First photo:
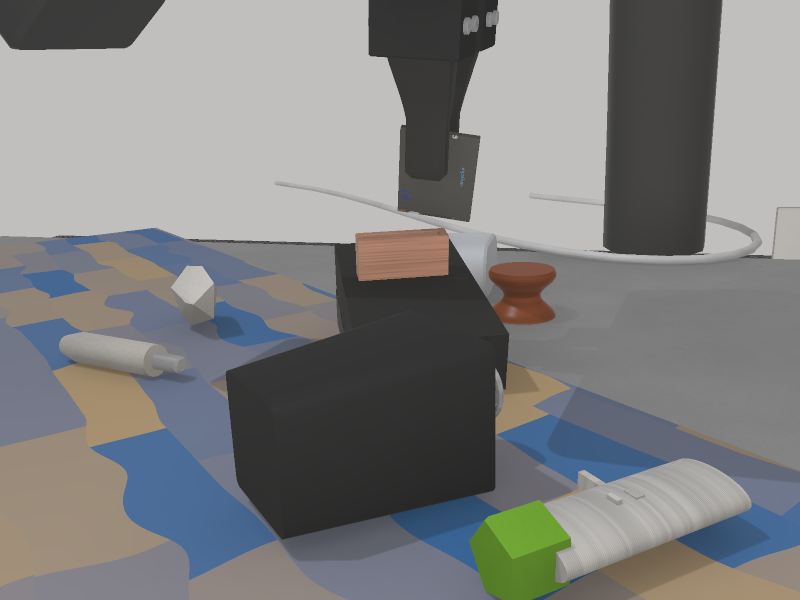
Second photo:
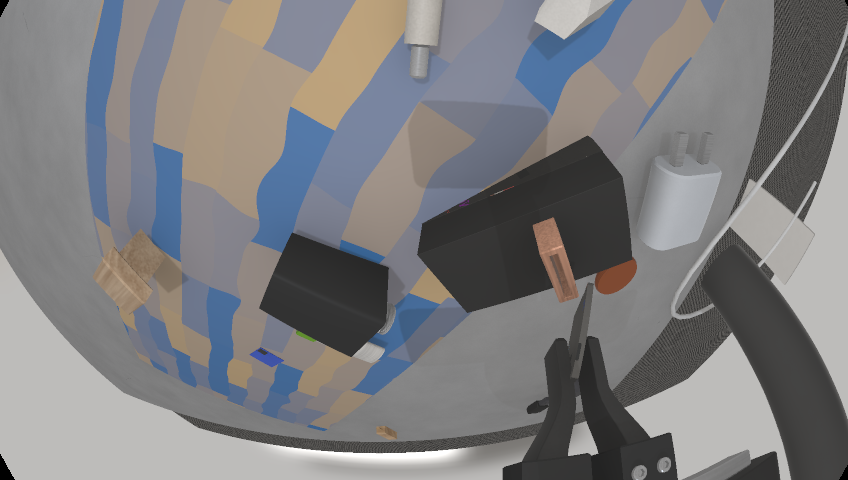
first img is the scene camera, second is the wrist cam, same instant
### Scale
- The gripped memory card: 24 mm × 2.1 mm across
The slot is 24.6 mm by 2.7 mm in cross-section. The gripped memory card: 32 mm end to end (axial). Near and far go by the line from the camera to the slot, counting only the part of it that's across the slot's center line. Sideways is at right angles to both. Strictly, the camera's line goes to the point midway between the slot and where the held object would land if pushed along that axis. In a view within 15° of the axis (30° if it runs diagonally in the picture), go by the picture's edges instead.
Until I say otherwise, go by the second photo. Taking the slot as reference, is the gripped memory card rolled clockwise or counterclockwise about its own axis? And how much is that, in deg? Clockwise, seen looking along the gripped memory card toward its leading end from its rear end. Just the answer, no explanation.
21 degrees clockwise

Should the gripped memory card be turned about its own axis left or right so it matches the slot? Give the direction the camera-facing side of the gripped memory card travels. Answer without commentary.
Left

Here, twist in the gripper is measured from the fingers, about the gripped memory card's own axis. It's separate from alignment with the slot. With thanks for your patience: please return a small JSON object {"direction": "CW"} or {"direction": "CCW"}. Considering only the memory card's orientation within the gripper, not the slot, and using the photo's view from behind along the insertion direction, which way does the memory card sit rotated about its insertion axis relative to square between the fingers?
{"direction": "CCW"}

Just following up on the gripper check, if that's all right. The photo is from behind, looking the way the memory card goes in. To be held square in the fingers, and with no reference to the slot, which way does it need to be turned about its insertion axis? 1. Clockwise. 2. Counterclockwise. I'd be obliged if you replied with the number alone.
1

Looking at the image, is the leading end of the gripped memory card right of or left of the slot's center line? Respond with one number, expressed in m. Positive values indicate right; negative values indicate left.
0.0052

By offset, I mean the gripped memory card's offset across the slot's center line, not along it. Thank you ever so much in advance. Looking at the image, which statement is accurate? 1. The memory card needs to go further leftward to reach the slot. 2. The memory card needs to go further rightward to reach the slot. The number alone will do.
1

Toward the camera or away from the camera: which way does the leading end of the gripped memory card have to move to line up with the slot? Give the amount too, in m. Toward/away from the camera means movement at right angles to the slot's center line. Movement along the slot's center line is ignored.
0.0114 m toward

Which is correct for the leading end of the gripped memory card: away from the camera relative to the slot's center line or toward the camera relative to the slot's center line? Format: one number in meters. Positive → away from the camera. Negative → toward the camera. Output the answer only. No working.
0.0114

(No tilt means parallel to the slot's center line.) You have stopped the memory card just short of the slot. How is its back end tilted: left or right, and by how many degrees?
Left, 21°

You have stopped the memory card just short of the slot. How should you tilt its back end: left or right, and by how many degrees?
Right, 21°
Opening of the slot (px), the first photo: (401,234)
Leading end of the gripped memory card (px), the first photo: (433,214)
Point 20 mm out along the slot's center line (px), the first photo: (401,174)
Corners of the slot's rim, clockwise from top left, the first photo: (363,235), (438,230), (439,233), (364,238)
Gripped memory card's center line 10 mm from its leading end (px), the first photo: (435,190)
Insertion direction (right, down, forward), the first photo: [0.01, 0.90, 0.43]
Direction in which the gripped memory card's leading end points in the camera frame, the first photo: [-0.03, 0.69, 0.72]
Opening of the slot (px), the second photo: (561,278)
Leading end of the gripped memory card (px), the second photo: (583,301)
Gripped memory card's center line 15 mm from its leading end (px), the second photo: (576,339)
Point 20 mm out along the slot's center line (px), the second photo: (574,329)
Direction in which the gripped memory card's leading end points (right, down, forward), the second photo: [0.40, -0.73, 0.56]
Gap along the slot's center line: 0.0042 m
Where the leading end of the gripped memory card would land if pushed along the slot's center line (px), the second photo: (580,291)
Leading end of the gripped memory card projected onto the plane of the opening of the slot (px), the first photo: (433,227)

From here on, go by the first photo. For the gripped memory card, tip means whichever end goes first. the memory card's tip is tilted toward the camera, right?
no
